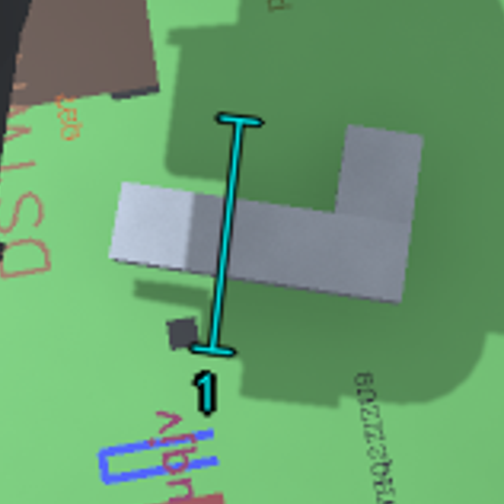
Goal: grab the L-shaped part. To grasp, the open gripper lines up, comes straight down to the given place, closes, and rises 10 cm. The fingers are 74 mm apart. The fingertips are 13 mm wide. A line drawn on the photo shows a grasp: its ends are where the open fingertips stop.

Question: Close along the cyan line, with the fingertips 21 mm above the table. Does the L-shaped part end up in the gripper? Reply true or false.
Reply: false
